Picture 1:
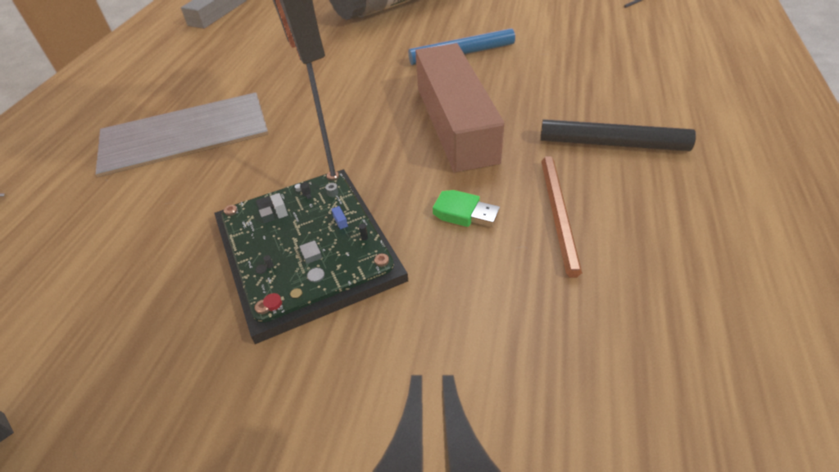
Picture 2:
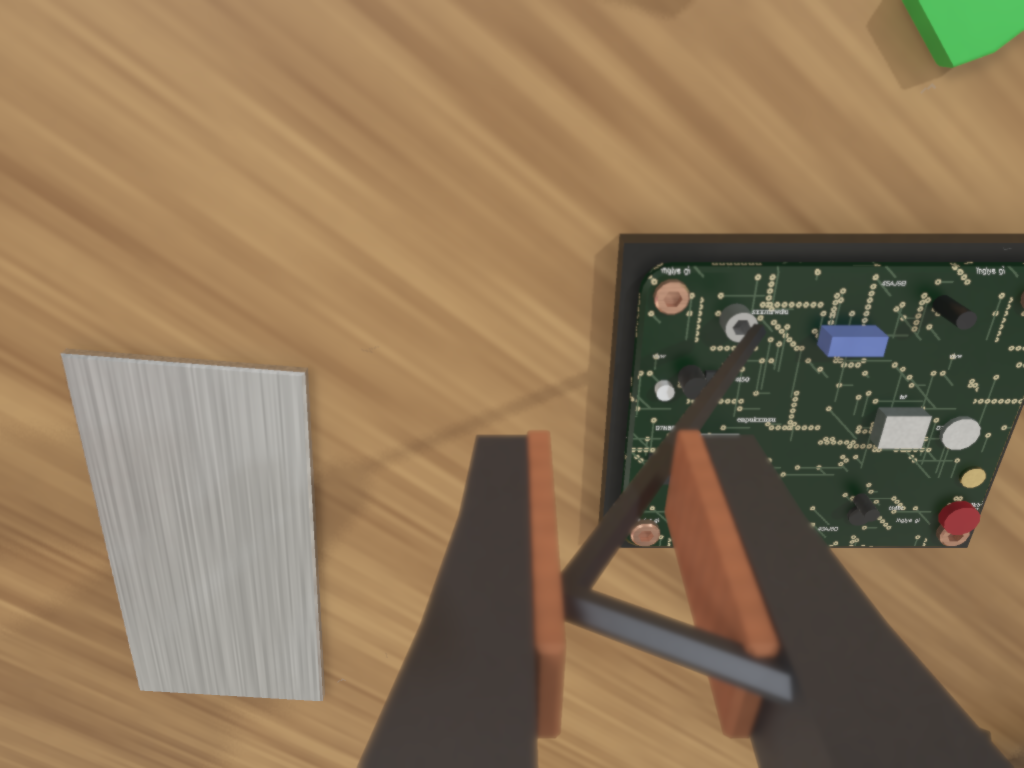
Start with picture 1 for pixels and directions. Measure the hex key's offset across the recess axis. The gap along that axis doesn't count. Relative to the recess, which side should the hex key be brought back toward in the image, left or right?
Left
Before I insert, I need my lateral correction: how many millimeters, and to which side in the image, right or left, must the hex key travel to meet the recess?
2.4 mm, left
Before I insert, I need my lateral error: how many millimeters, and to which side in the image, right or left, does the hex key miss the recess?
2.4 mm, right
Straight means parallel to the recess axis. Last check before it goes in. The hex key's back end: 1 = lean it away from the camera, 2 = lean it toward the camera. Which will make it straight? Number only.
2
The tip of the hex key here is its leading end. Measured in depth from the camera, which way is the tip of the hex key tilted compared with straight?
Toward the camera
